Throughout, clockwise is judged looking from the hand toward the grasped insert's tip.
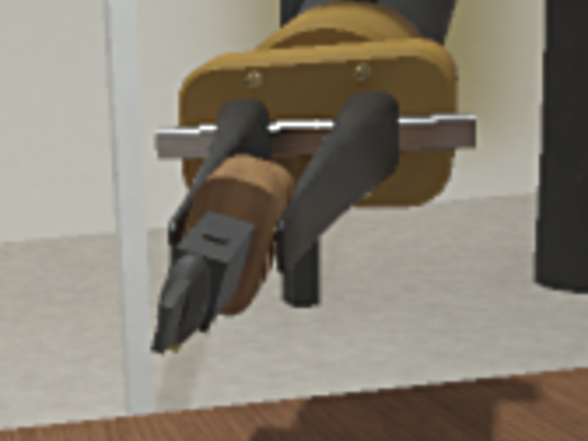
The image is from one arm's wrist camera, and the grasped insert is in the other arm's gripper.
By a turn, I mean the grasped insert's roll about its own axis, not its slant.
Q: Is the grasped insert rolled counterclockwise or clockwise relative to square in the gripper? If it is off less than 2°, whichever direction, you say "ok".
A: counterclockwise
